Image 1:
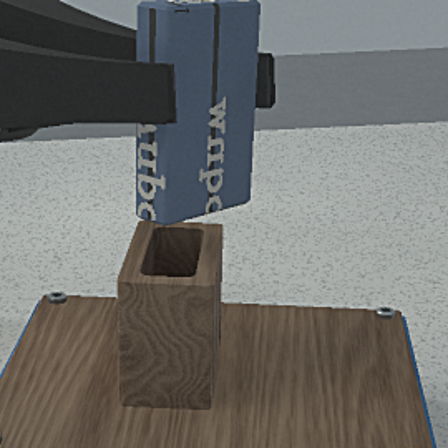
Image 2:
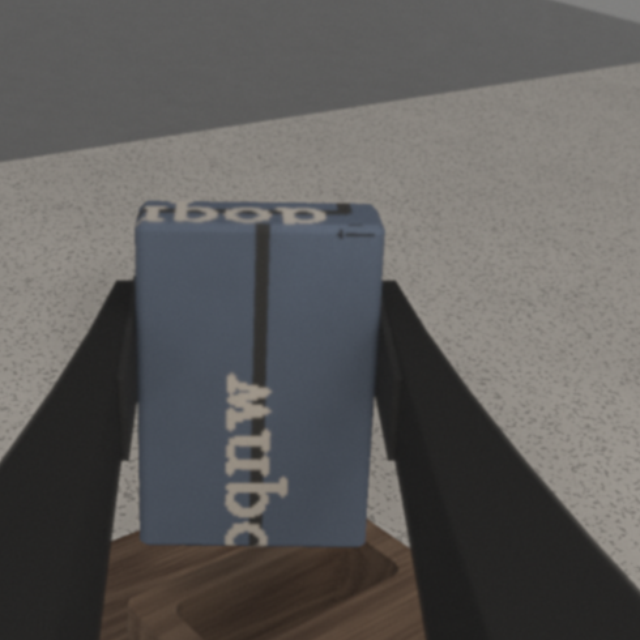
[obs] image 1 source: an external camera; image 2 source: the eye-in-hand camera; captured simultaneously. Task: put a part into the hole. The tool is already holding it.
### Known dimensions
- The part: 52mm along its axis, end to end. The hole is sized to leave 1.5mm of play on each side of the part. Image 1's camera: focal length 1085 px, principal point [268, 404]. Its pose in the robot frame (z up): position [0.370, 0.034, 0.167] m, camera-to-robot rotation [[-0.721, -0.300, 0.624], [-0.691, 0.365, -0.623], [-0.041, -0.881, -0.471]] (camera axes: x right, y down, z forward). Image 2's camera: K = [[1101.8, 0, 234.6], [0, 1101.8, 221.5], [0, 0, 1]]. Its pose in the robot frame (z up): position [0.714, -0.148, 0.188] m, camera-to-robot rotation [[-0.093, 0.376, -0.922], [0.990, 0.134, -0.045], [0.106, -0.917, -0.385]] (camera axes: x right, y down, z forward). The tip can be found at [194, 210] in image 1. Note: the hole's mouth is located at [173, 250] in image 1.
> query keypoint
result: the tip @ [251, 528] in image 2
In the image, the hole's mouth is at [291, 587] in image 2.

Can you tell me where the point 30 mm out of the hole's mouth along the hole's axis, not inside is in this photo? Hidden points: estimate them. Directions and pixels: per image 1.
[174, 136]

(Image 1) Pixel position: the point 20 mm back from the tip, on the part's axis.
[197, 133]

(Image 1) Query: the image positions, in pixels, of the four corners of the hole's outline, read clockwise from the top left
[154, 226], [205, 228], [195, 277], [138, 275]

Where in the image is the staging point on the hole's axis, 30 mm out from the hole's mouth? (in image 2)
[305, 417]

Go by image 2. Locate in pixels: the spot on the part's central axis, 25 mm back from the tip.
[255, 383]

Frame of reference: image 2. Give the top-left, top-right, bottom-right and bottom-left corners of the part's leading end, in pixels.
[150, 510], [352, 512], [358, 547], [145, 545]

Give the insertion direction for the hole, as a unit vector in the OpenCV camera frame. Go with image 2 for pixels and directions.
[-0.05, 0.94, 0.32]

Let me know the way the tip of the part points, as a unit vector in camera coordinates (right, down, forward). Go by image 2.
[-0.02, 0.94, 0.34]

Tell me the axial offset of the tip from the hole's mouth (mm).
9.7

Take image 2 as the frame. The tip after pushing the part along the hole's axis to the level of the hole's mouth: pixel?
[248, 580]

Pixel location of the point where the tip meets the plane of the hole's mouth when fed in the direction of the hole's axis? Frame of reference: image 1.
[194, 245]

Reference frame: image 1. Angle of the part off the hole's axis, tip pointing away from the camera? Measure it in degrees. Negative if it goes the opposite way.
-2

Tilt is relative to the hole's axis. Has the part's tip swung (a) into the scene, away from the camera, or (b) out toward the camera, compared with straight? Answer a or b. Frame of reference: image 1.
b

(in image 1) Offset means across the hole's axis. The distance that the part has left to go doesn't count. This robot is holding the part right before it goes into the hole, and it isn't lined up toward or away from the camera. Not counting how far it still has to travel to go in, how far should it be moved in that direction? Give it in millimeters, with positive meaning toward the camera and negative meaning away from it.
+4.1 mm

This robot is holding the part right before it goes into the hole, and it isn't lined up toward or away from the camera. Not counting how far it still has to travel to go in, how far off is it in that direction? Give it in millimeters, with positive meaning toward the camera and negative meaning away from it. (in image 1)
-4.1 mm

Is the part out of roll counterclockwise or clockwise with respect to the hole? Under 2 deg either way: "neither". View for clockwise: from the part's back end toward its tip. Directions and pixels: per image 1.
clockwise

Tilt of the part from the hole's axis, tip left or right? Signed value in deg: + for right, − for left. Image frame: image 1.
-1

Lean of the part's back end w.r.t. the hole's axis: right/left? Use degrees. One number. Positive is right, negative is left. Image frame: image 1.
1
